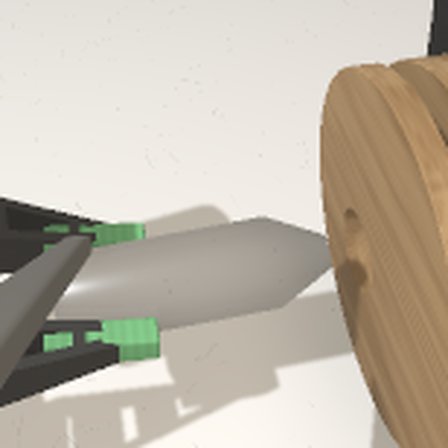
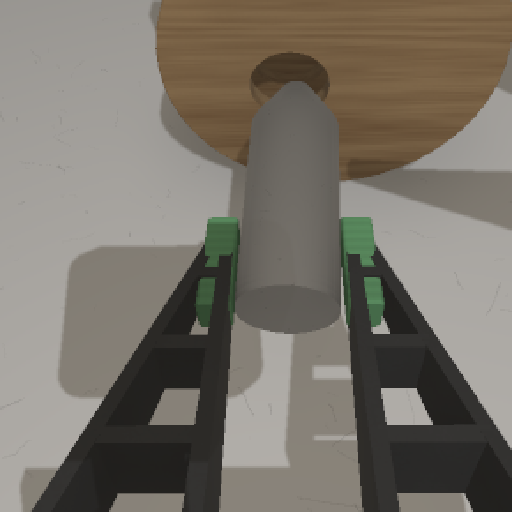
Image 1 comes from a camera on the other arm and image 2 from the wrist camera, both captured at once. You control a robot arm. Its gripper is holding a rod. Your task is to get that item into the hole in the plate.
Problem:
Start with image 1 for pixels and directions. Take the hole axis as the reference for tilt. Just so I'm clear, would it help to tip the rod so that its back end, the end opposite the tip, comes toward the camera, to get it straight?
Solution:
Yes
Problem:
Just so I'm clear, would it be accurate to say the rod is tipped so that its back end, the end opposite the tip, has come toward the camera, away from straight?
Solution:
No
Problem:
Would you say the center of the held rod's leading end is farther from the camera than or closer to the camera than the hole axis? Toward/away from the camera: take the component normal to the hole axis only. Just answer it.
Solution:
closer
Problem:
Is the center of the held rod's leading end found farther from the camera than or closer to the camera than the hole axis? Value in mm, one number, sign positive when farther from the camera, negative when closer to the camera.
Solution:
-5
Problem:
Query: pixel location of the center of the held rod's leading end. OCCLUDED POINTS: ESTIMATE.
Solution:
(327, 251)
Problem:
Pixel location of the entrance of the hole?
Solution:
(357, 251)
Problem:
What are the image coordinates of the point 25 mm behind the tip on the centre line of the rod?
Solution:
(235, 269)
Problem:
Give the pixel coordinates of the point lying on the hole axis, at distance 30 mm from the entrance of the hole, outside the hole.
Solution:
(252, 273)
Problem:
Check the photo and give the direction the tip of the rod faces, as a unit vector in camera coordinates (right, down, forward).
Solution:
[0.97, -0.18, 0.17]
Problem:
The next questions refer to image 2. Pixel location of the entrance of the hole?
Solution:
(289, 85)
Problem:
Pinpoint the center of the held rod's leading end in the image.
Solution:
(296, 93)
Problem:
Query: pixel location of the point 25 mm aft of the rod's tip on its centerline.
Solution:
(293, 156)
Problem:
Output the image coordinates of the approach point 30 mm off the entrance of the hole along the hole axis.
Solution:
(290, 155)
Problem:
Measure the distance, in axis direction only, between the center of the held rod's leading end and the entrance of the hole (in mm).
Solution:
10
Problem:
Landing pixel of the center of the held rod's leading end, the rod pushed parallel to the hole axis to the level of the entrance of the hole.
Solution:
(296, 72)
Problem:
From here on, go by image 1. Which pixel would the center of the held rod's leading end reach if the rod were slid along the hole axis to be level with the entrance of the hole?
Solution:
(361, 244)
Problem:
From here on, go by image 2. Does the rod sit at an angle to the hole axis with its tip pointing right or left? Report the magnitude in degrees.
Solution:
2° right
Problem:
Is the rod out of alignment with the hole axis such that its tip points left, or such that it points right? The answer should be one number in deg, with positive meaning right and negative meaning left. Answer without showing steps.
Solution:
2
